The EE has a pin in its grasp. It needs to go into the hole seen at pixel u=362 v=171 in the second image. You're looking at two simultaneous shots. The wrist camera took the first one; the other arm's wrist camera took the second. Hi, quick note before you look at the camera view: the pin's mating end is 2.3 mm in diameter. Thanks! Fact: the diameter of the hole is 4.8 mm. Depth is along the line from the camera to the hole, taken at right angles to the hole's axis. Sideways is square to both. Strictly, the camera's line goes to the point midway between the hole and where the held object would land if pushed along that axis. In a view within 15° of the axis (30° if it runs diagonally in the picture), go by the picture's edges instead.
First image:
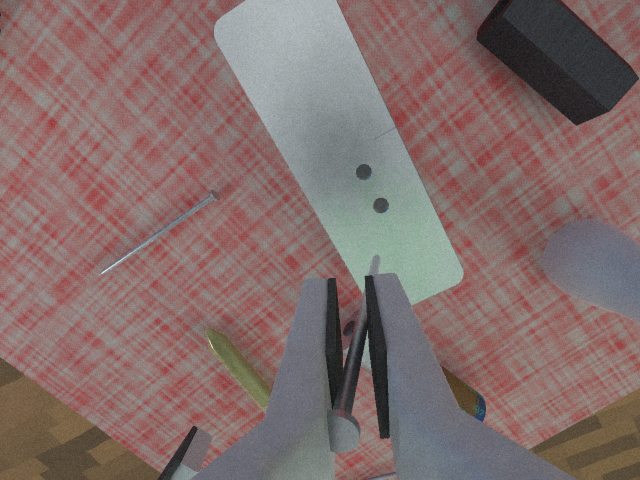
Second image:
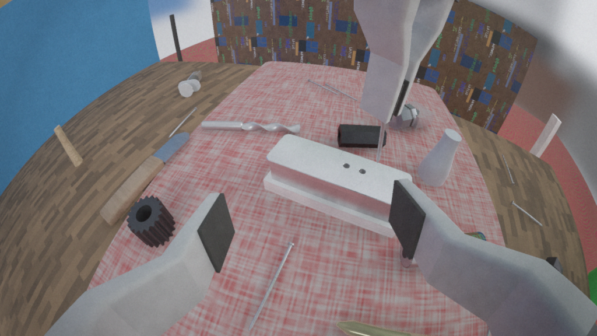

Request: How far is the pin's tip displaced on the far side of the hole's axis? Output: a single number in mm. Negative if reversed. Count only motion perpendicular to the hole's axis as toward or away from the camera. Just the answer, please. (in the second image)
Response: -6.6

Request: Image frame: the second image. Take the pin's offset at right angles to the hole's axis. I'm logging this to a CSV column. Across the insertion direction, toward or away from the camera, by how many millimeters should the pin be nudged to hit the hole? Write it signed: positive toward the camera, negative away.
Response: -6.6

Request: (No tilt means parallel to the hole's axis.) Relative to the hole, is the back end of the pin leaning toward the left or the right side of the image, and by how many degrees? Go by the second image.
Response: Toward the left side, 7.4 degrees

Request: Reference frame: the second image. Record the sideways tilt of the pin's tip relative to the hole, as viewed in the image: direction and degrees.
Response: Right, 7.4°

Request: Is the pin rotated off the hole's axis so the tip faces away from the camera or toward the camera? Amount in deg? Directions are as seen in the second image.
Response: Away, 7.4°

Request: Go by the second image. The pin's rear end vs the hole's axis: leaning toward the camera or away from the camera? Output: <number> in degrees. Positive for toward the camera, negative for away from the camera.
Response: +7.4
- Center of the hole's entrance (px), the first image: [381, 205]
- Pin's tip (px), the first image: [377, 255]
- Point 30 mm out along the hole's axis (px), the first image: [395, 237]
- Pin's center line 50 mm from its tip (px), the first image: [353, 363]
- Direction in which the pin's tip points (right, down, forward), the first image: [0.19, -0.28, 0.94]
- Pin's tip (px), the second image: [377, 163]
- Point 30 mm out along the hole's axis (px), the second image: [373, 136]
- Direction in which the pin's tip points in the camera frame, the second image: [0.16, 0.64, 0.75]
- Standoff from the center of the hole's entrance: 17.1 mm
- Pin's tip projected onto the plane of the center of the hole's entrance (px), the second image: [370, 181]
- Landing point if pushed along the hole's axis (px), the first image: [372, 235]
